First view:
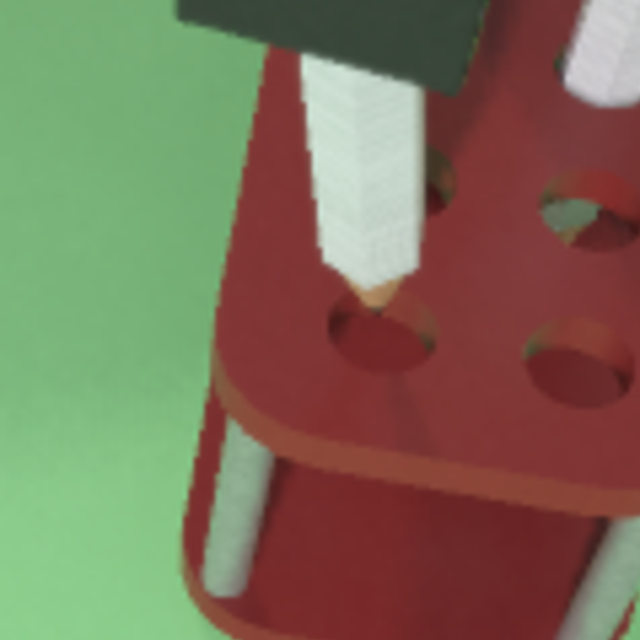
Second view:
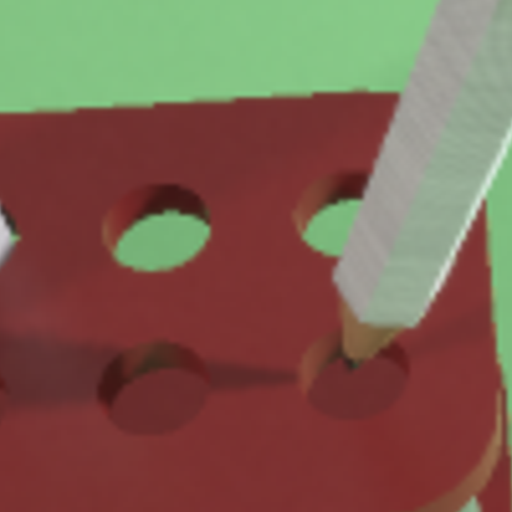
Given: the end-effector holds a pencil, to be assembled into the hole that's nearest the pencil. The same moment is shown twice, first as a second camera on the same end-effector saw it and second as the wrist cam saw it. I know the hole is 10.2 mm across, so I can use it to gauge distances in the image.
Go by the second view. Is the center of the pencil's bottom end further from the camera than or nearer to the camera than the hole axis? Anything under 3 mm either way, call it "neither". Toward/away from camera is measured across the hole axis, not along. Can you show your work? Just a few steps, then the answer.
The second view: lower end at (349, 367), hole at (354, 372)
The first view: lower end at (376, 310), hole at (382, 328)
Let g be the gap along the axis, d the offset away from the second view's camera, and s the offset to the right in the second view
s ≈ -0.3 mm
In the second view it looks 0.6 mm out along the axis: 0.54 g + 0.84 d = 0.6
In the first view it looks -0.9 mm across the axis (right is positive): 0.97 d + 0.25 s = -0.9
Solving: g = 2.4 mm, d = -0.9 mm
Answer: neither
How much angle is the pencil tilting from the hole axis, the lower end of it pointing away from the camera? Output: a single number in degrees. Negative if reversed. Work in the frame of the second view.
11
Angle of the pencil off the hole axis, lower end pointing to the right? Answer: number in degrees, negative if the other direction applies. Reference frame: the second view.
-15
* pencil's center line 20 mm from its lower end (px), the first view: (372, 225)
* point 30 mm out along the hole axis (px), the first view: (441, 111)
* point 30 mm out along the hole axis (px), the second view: (308, 172)
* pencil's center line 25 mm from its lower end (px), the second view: (405, 238)
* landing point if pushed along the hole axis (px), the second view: (352, 381)
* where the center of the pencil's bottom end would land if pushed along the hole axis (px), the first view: (372, 326)
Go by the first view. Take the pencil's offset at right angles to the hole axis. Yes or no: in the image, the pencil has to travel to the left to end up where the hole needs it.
No
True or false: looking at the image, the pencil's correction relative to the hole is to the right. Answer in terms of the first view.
True
